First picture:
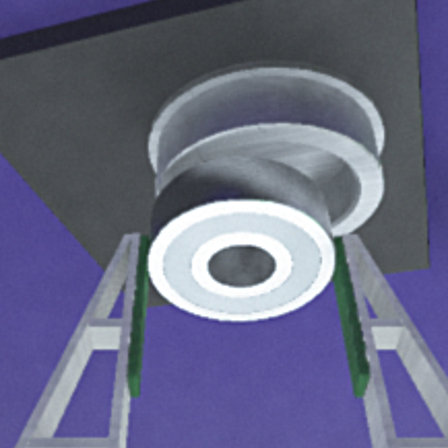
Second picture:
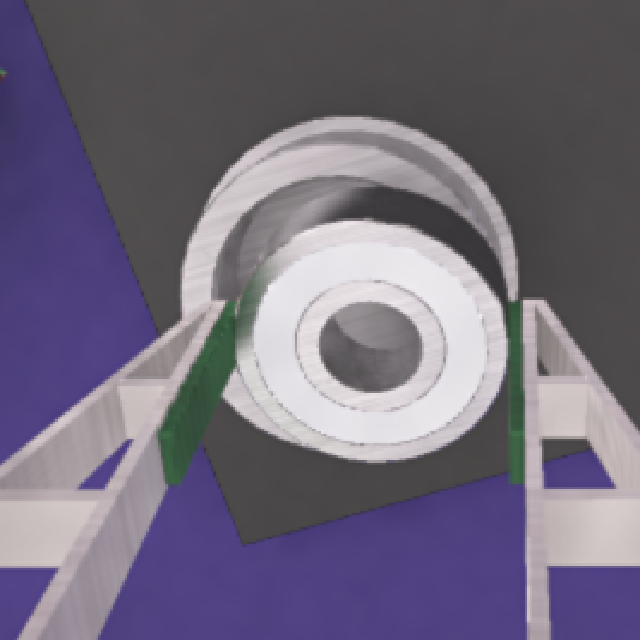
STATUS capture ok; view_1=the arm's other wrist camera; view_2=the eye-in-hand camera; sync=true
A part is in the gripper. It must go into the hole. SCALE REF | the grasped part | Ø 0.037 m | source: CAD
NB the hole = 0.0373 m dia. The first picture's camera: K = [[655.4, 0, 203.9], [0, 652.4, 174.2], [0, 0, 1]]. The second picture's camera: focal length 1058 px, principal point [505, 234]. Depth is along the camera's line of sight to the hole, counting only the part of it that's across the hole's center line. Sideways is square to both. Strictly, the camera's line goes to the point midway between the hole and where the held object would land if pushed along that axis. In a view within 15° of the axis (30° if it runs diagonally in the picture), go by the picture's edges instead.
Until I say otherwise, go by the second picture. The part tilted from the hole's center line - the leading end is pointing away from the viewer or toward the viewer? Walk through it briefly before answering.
Leading end at [380, 306]
10 mm back along its center line: [372, 340]
If it were straight, that would be at [371, 328]
The difference has a component of 10.9 px away from the viewer
At about 7.01 px/mm, that's 10.9 / 7.01 = 1.6 mm
Its back end leans asin(1.6 / 10) = 9° that way, so its leading end points toward the viewer
Answer: toward

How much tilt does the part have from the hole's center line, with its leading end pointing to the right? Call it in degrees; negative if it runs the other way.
-5

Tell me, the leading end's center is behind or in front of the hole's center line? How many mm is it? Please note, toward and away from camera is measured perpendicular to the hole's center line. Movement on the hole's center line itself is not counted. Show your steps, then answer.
The second picture: leading end at [380, 306], hole at [341, 304]
The first picture: leading end at [239, 222], hole at [269, 199]
Let g be the gap along the axis, d the offset away from the second picture's camera, and s the offset to the right in the second picture
s ≈ 5.3 mm
In the second picture it looks -2.4 mm out along the axis: 0.33 g + 0.94 d - 0.05 s = -2.4
In the first picture it looks 4.2 mm out along the axis: 0.82 g - 0.47 d - 0.32 s = 4.2
Solving: g = 4.9 mm, d = -4.0 mm
Answer: in front, 4.0 mm
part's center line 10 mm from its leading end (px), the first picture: [241, 258]
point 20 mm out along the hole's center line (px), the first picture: [275, 283]
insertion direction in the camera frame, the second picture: [0.01, -0.23, 0.97]
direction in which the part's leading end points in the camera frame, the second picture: [0.00, -0.40, 0.92]
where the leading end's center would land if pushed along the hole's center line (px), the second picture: [385, 296]
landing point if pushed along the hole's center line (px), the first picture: [238, 203]
